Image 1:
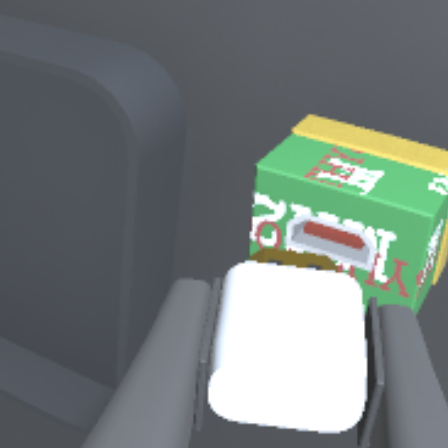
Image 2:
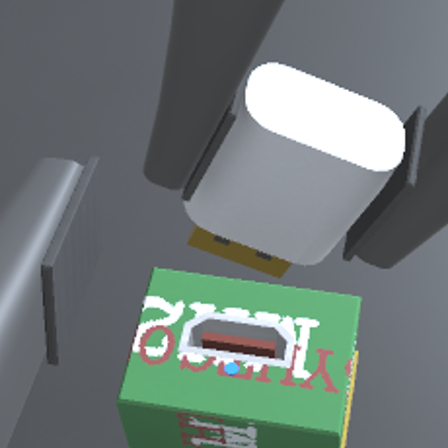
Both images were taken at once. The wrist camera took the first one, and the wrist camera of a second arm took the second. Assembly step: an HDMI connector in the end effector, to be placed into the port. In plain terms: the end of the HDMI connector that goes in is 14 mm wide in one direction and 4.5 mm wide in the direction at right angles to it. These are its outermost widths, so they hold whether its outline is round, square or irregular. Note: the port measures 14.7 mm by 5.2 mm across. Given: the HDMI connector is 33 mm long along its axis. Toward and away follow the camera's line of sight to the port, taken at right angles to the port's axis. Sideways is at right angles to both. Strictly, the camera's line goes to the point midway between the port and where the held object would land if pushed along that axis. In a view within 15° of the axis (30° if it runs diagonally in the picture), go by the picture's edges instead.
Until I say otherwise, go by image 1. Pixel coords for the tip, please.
[293, 262]
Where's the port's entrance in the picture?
[330, 239]
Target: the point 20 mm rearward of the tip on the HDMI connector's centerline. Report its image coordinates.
[289, 338]
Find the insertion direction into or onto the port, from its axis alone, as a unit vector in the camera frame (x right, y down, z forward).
[0.47, -0.53, 0.71]
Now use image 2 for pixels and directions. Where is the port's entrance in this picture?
[238, 337]
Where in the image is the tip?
[236, 249]
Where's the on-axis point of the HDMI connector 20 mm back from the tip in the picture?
[287, 174]
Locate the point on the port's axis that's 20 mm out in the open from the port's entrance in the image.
[233, 266]
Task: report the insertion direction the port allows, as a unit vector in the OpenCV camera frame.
[0.02, 0.53, 0.84]
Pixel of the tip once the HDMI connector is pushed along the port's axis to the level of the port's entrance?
[240, 312]
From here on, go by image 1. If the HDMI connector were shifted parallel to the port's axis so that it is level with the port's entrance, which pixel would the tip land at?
[331, 217]
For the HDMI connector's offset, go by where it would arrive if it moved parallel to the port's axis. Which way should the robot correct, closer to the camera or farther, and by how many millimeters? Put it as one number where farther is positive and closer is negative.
+3.7 mm
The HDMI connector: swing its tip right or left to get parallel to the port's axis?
right
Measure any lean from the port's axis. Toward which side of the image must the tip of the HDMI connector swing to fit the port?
Right
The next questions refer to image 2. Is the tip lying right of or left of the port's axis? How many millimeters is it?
0.6 mm right
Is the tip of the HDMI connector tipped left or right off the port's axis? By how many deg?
20° left
